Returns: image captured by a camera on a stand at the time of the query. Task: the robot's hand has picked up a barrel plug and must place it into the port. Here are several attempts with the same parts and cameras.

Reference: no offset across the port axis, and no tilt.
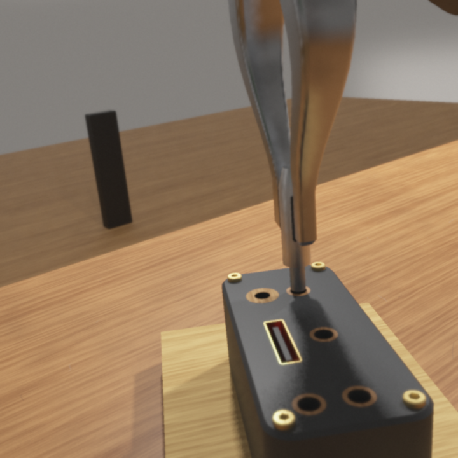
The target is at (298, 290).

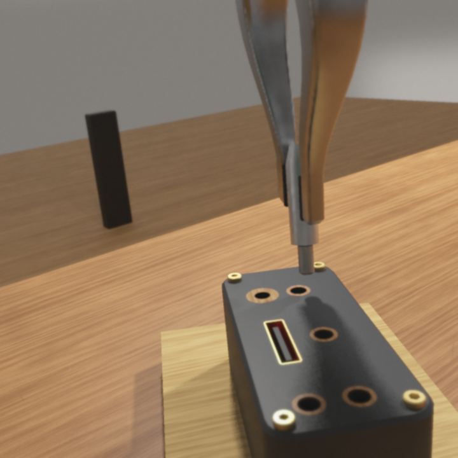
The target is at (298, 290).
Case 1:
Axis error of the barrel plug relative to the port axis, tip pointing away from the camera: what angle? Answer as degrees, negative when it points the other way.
-12
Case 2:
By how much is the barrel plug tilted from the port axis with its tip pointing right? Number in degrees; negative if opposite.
1

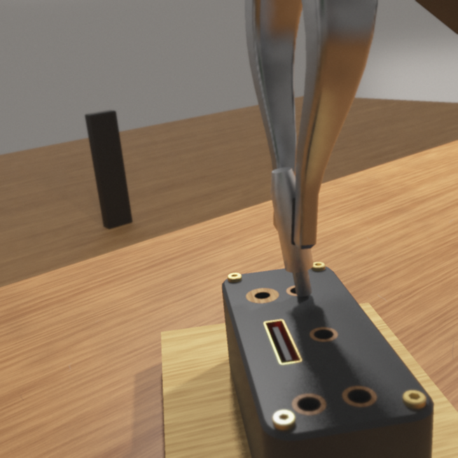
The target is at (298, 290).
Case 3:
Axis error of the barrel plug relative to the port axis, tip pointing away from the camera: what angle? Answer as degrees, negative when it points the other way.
-1
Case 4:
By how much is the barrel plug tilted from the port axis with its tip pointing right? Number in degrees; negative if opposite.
7

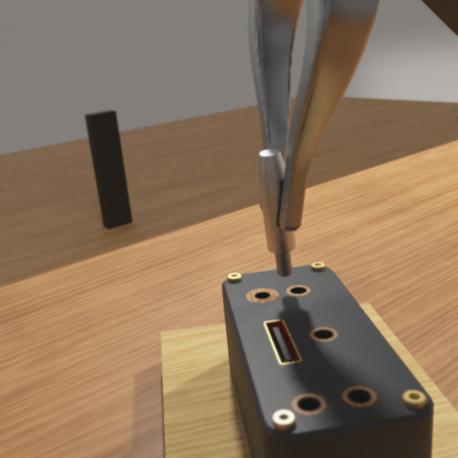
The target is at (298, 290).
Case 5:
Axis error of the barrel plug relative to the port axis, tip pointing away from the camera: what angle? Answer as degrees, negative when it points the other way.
6
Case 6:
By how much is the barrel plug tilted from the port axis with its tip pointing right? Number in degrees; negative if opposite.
3

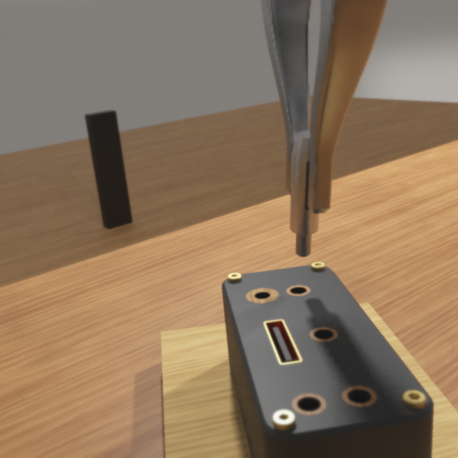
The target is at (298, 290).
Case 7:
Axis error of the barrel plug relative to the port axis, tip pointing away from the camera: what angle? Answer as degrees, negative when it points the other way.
11
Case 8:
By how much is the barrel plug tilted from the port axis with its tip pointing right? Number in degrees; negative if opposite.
-4

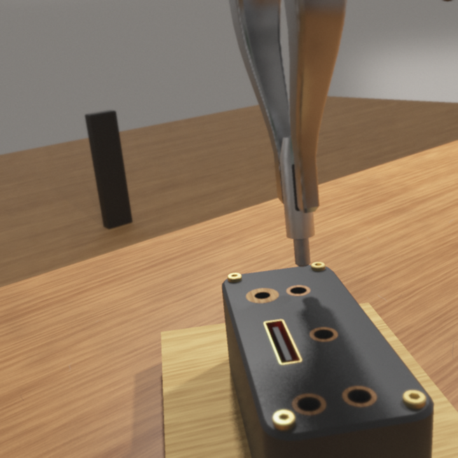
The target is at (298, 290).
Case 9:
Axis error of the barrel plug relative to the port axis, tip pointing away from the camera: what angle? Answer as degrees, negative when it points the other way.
-6
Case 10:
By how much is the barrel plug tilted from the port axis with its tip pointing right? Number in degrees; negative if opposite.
2

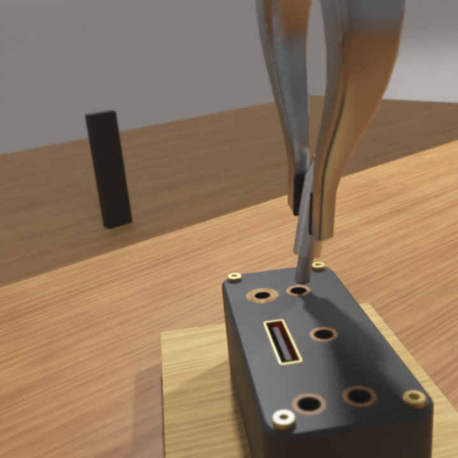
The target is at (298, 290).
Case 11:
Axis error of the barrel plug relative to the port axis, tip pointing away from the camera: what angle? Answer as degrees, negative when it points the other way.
-6
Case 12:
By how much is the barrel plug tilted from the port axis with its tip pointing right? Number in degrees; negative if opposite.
-12

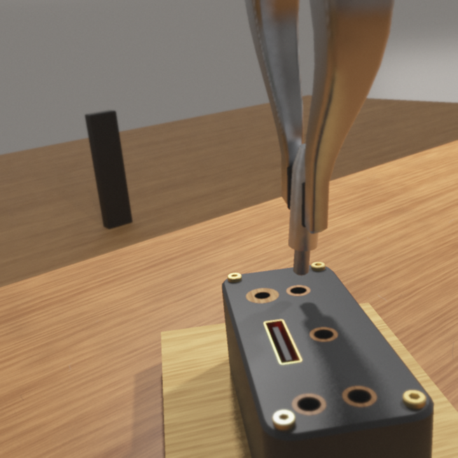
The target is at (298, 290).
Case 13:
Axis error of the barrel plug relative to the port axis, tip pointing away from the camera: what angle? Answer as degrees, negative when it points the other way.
5
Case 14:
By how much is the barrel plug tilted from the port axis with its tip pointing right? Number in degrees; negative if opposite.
-6
